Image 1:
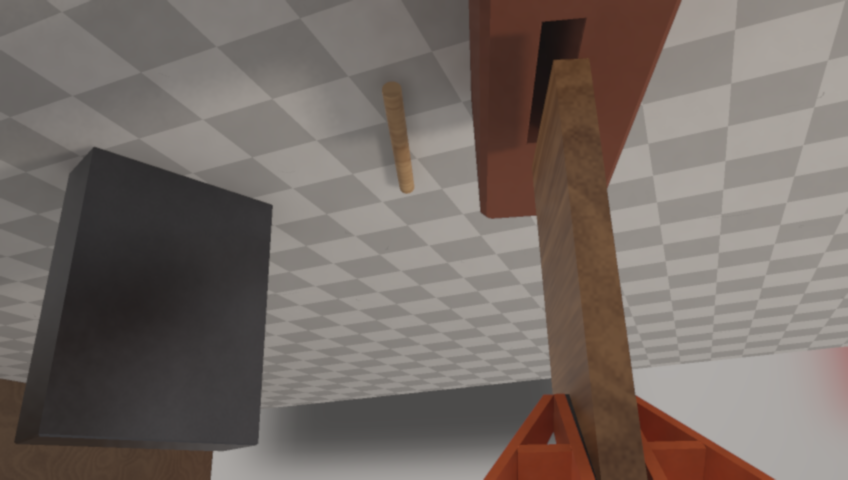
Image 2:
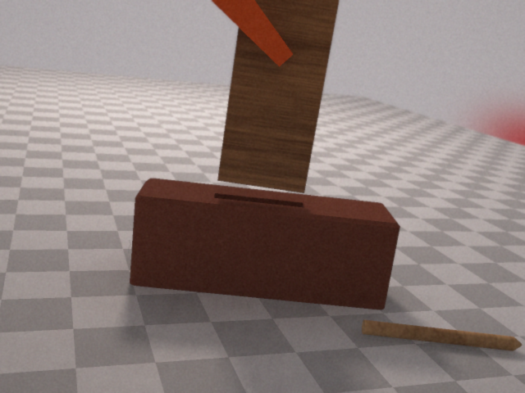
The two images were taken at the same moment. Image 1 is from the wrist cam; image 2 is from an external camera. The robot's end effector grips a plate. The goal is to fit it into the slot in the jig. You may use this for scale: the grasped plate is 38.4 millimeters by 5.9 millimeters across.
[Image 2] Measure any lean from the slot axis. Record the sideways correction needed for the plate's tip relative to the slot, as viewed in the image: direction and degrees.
Right, 2°
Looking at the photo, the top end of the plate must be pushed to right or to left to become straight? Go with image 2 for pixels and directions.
left
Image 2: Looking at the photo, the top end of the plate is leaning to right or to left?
right
